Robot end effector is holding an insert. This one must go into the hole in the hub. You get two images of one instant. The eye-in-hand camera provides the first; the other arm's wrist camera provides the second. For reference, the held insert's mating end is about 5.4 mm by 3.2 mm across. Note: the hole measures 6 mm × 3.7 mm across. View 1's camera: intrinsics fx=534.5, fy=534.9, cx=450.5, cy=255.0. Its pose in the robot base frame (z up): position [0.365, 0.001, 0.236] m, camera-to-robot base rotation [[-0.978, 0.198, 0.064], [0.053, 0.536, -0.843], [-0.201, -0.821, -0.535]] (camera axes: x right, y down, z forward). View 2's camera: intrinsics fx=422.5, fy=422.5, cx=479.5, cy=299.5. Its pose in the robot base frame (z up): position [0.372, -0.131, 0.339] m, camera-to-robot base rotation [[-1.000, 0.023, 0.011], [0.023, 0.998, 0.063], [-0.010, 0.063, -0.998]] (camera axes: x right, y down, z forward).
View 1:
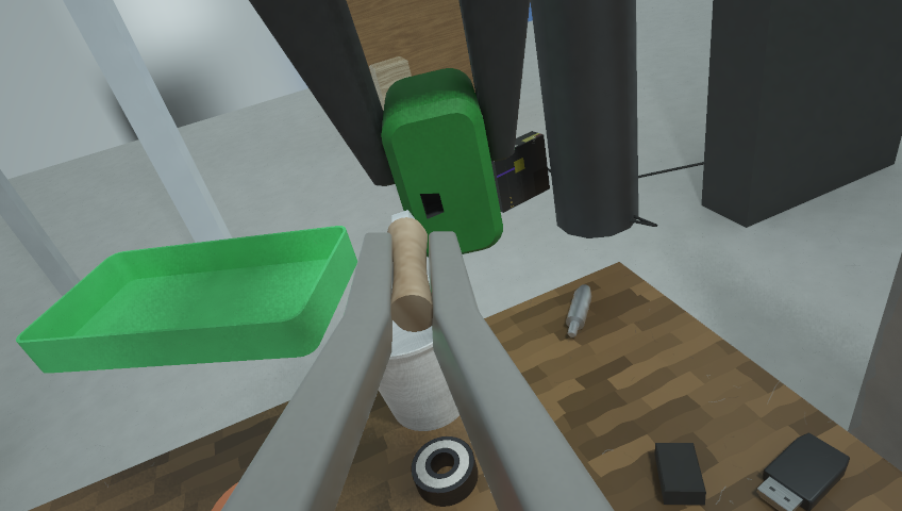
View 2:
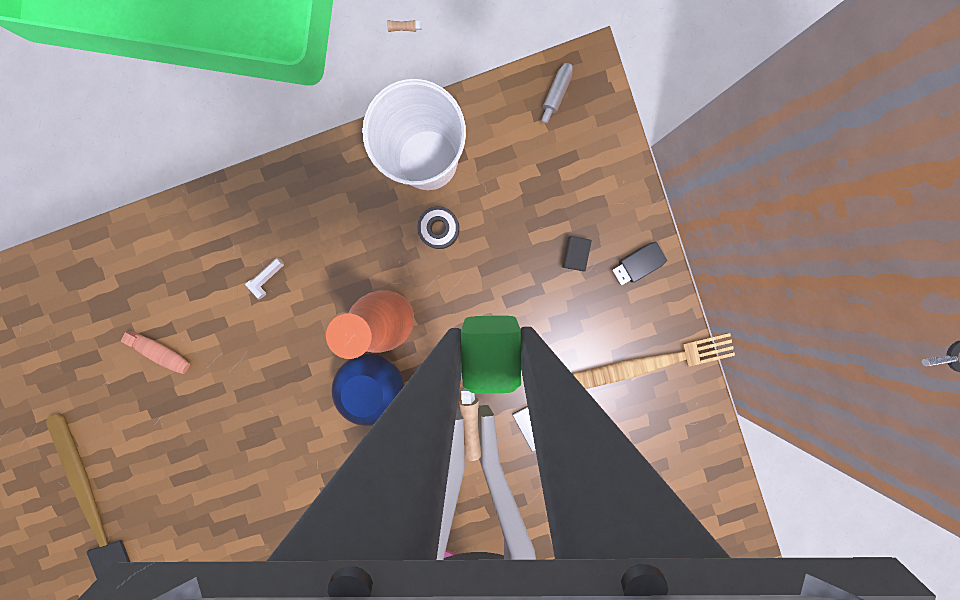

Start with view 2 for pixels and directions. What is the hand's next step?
Tilt the insert's back end 2 degrees to the left, pivoting on its tip. Turn it 18 degrees clockwise, as seen from its back end. Move the insert 5 mm to the right. Then slide it straight in.
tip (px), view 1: (406, 220)
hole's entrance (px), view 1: (432, 204)
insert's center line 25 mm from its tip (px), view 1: (413, 309)
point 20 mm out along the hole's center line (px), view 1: (437, 265)
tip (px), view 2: (468, 388)
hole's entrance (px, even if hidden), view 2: (482, 376)
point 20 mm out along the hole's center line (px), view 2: (483, 429)
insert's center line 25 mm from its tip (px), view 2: (472, 452)
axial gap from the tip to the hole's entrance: 4 mm
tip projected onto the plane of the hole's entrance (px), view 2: (467, 377)
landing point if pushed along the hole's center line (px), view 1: (406, 209)
